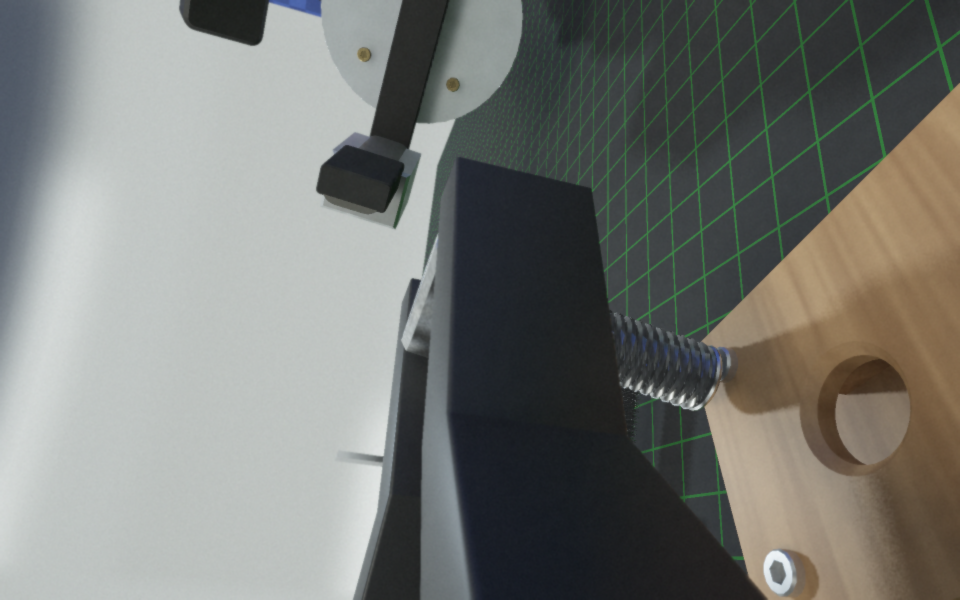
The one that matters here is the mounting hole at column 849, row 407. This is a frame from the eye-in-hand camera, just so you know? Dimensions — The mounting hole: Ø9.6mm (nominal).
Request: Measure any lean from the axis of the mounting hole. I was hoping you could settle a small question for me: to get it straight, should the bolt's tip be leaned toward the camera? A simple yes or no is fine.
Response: No

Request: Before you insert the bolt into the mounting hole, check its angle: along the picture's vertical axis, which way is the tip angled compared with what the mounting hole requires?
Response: Down

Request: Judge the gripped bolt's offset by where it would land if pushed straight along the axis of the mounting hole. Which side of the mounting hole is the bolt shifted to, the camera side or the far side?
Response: The far side, 17.8 mm.

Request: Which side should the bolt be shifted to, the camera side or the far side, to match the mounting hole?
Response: The camera side, 17.8 mm.

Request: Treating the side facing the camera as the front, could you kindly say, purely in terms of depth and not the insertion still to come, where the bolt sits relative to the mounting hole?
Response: Behind it
